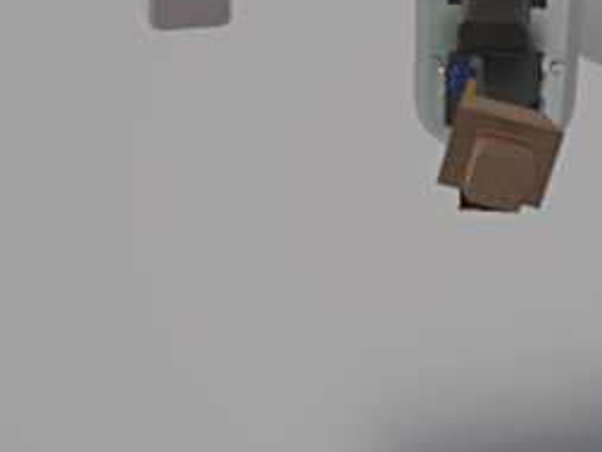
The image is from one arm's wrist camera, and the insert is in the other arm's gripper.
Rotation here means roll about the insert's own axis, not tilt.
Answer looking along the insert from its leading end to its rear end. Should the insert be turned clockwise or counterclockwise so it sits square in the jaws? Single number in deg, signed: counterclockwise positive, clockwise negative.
13

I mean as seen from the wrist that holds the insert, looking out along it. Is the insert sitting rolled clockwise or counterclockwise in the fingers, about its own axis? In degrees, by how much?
13° counterclockwise

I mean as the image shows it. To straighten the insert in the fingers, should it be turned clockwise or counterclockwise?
Counterclockwise
